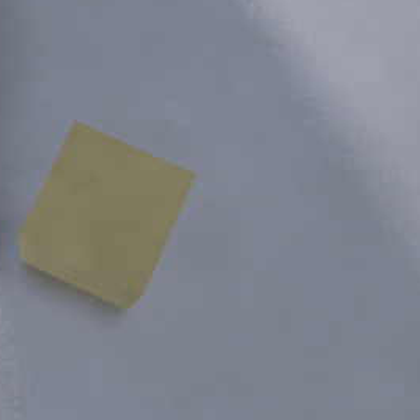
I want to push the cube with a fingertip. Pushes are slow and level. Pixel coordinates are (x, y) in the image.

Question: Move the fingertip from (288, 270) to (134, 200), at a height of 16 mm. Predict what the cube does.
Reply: It slides, and turns counterclockwise by about 55° (seen from above).
